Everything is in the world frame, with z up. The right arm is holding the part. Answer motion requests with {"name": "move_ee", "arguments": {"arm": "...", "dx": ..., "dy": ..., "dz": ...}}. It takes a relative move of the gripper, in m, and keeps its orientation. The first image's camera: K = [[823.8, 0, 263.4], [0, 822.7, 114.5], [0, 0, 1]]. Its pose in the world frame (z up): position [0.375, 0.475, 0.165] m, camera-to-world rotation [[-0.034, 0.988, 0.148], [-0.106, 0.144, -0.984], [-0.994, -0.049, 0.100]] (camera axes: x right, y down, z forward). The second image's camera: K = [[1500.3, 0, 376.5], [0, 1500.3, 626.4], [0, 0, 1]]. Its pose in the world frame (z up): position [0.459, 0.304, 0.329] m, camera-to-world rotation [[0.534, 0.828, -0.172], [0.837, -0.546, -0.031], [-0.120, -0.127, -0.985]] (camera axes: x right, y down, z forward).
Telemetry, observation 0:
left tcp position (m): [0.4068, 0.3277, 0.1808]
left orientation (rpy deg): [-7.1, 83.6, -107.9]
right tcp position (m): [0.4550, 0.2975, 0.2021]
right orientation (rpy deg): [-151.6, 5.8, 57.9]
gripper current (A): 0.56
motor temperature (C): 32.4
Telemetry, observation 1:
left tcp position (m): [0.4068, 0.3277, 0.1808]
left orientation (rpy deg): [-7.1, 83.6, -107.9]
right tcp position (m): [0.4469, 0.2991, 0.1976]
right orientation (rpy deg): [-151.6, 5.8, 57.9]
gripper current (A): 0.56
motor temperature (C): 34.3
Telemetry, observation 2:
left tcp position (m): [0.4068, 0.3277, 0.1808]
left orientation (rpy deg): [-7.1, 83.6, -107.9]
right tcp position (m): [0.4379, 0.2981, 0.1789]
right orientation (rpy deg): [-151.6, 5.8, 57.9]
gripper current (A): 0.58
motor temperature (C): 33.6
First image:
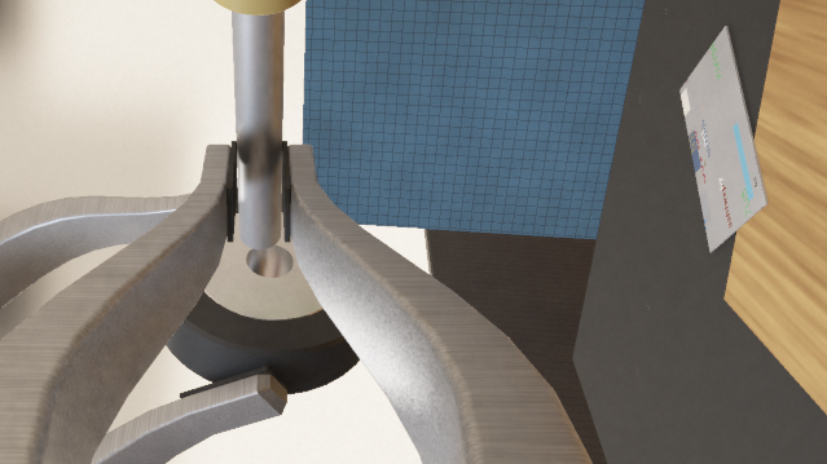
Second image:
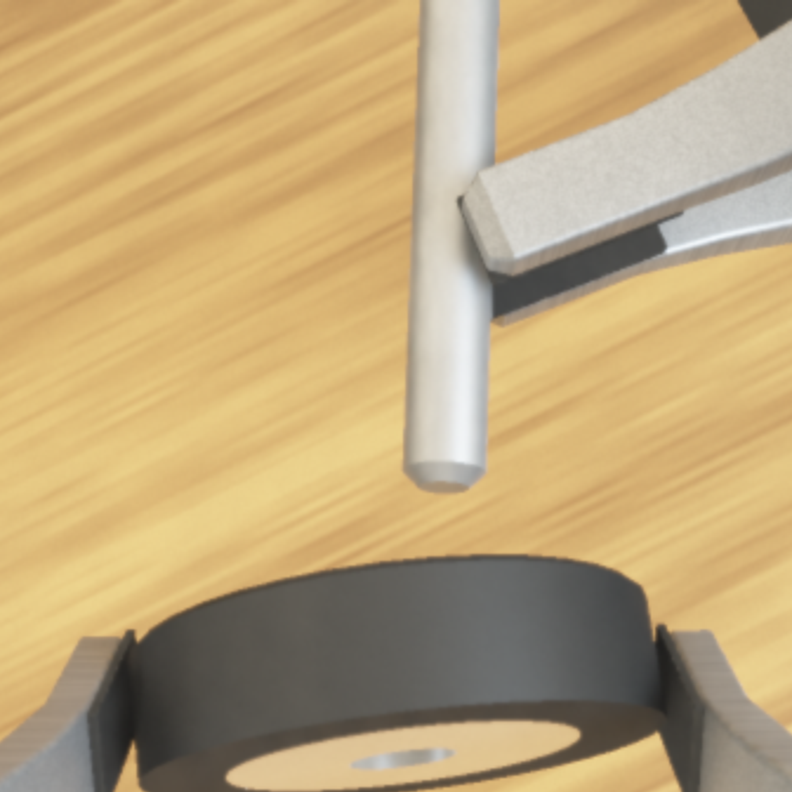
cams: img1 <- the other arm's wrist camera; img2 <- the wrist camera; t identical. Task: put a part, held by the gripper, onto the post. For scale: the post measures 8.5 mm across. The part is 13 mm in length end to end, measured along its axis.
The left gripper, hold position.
{"name": "move_ee", "arguments": {"arm": "left", "dx": 0.0000, "dy": 0.0000, "dz": 0.0000}}
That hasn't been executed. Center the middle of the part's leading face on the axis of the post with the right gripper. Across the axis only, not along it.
{"name": "move_ee", "arguments": {"arm": "right", "dx": 0.0030, "dy": 0.0044, "dz": 0.0014}}
